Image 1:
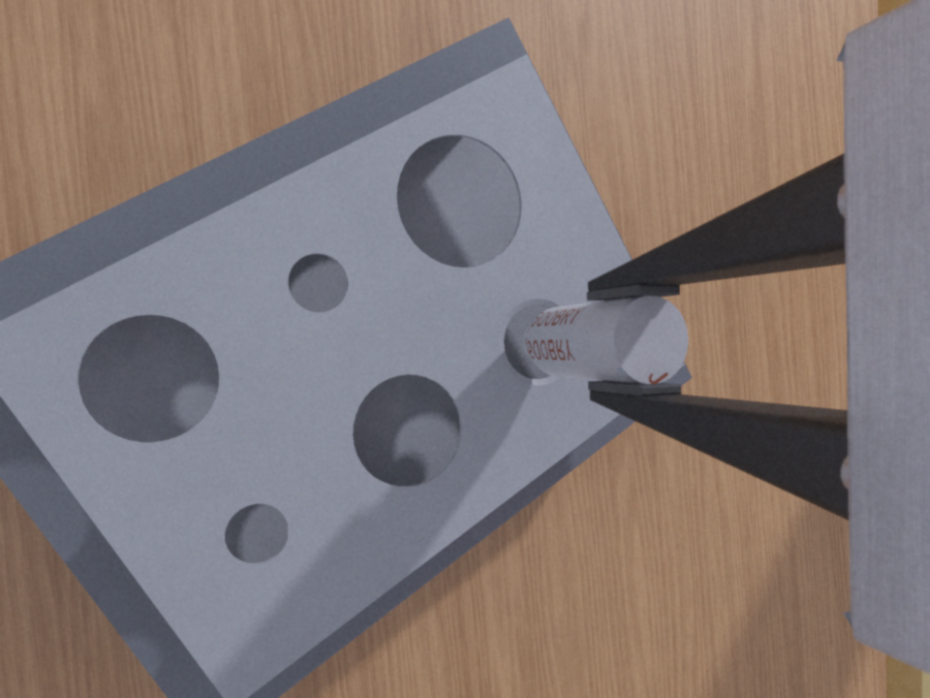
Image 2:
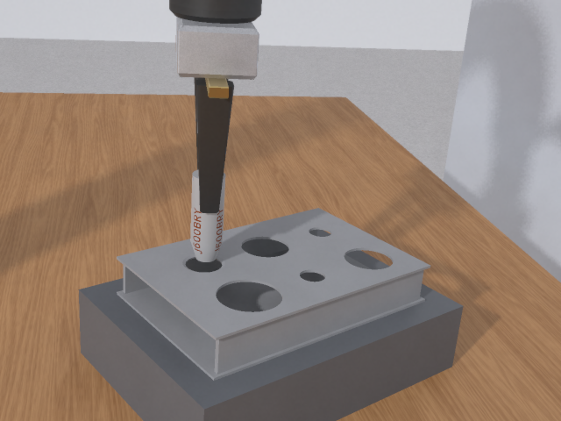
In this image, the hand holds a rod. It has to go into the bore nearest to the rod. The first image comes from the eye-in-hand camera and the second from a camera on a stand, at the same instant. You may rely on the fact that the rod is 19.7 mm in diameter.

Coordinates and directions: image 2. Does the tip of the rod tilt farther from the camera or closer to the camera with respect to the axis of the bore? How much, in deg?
0°

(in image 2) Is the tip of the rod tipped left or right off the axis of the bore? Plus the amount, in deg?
0°
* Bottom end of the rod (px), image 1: (540, 342)
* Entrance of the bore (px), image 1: (539, 342)
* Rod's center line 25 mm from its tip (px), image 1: (583, 341)
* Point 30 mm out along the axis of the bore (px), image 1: (590, 341)
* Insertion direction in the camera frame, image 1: [-0.36, 0.00, 0.93]
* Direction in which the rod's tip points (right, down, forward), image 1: [-0.36, 0.01, 0.93]
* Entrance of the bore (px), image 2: (203, 262)
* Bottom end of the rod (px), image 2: (205, 257)
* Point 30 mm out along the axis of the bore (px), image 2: (205, 218)
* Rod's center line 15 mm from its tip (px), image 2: (206, 235)
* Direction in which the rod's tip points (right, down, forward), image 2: [-0.07, 0.92, 0.38]
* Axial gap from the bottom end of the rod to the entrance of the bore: 3.4 mm
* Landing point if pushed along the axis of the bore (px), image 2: (205, 262)
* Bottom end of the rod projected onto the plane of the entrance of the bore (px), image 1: (535, 342)

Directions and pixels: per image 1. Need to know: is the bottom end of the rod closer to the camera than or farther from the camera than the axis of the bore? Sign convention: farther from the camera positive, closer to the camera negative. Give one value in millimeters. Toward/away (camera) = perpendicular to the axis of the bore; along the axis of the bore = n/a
-1.1

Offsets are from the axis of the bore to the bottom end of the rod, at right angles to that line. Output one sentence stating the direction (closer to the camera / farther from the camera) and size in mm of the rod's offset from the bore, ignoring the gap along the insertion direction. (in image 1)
The rod is 1.1 mm closer to the camera.
